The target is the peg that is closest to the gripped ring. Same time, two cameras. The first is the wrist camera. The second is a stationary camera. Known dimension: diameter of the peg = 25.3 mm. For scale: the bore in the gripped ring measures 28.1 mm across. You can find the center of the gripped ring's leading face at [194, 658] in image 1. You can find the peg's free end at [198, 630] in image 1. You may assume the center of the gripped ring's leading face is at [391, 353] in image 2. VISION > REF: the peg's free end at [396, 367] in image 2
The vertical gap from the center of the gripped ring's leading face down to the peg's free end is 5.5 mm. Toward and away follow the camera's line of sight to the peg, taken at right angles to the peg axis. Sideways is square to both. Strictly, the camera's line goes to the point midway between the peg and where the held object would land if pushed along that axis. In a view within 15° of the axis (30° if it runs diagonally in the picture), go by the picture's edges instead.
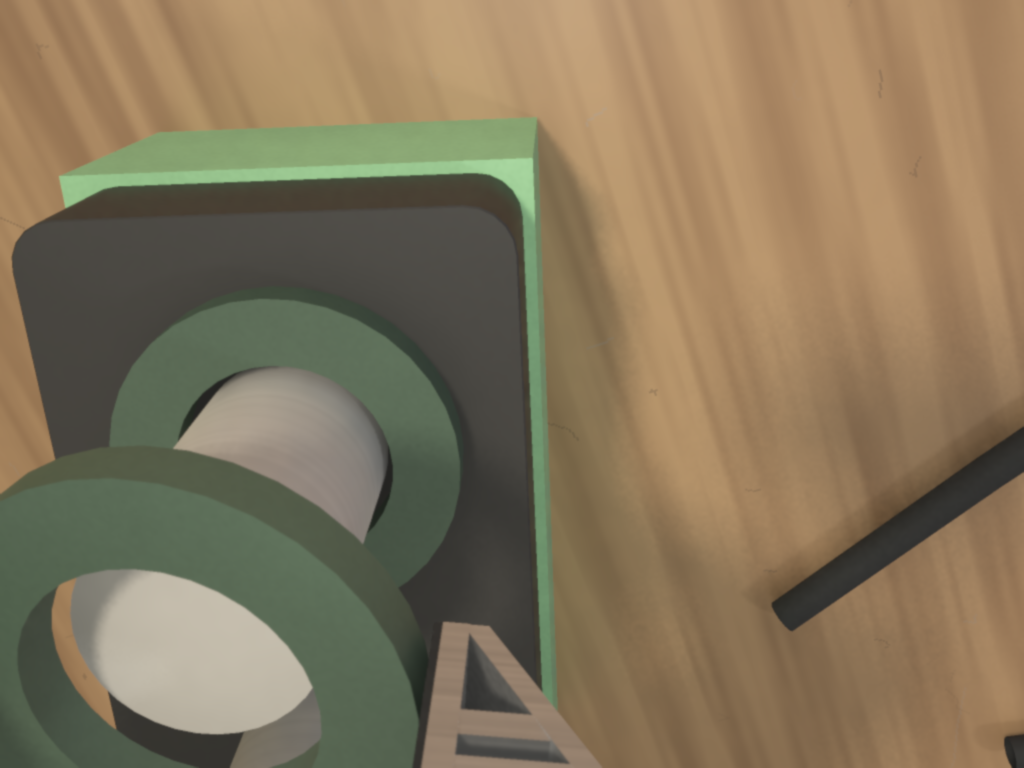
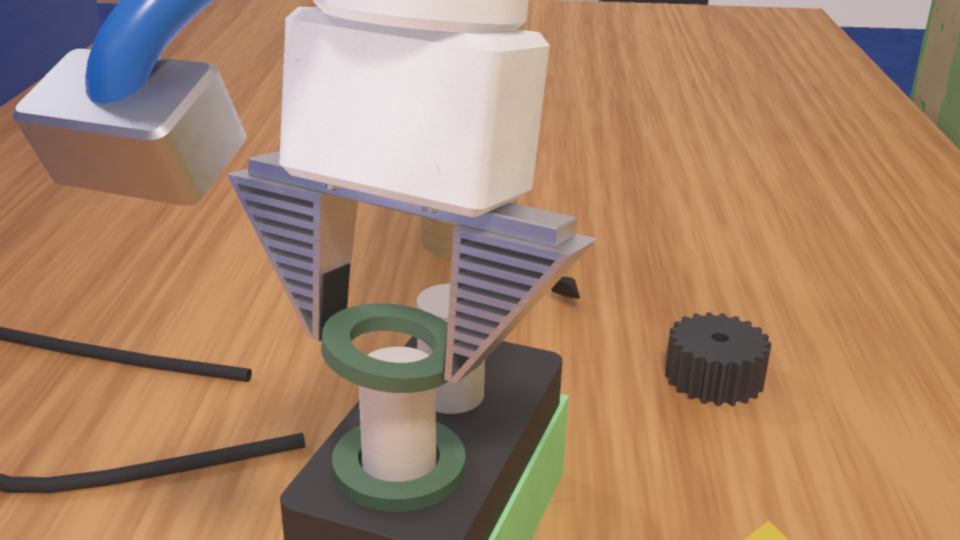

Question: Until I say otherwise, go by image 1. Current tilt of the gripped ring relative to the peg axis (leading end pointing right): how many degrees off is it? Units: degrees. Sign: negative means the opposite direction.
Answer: 4
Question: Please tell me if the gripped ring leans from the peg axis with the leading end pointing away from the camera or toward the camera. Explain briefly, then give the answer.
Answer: Leading end at [194, 658]
10 mm back along its center line: [144, 737]
If it were straight, that would be at [157, 731]
The difference has a component of 11.2 px away from the camera
At about 9.28 px/mm, that's 11.2 / 9.28 = 1.2 mm
Its tail end leans asin(1.2 / 10) = 7° that way, so its leading end points toward the camera
Answer: Toward
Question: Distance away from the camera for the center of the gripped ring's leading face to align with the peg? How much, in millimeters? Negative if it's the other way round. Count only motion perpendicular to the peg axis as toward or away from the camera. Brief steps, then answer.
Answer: Image 1: leading end at [194, 658], peg at [198, 630]
Image 2: leading end at [391, 353], peg at [396, 367]
Let g be the gap along the axis, d the offset away from image 1's camera, and s the offset to the right in image 1
s ≈ 0.9 mm
In image 1 it looks 2.4 mm out along the axis: 0.63 g + 0.78 d = 2.4
In image 2 it looks -1.6 mm across the axis (right is positive): 0.83 d - 0.55 s = -1.6
Solving: g = 5.5 mm, d = -1.3 mm
Answer: 1.3
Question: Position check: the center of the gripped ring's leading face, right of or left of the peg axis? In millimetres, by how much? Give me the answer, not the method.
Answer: Right, 0.9 mm
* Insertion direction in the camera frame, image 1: [0.04, -0.37, 0.93]
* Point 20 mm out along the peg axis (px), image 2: [395, 314]
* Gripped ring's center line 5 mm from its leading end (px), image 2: [393, 340]
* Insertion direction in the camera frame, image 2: [-0.02, 0.88, 0.47]
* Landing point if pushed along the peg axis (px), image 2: [391, 367]
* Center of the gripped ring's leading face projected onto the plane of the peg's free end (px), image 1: [212, 624]
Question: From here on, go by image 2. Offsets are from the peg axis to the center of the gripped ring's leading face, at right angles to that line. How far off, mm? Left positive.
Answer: 1.6 mm
